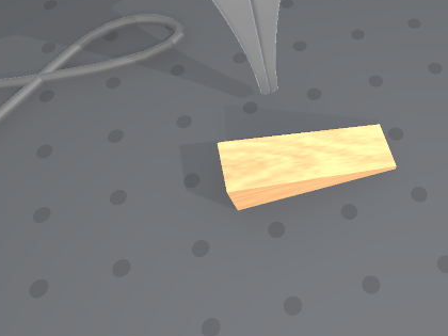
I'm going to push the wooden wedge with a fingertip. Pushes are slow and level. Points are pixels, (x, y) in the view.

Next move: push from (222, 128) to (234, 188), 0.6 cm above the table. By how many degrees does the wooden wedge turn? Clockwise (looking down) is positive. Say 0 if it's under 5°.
-23
